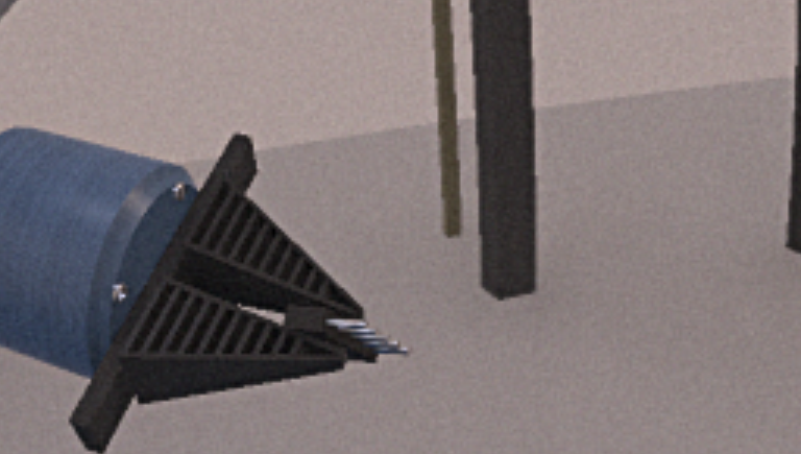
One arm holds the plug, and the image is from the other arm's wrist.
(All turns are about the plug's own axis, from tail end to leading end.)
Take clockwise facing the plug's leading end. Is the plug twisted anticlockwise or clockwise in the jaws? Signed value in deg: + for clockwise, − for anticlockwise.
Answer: -18
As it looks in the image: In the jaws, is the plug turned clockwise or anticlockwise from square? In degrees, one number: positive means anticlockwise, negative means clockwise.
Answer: 18
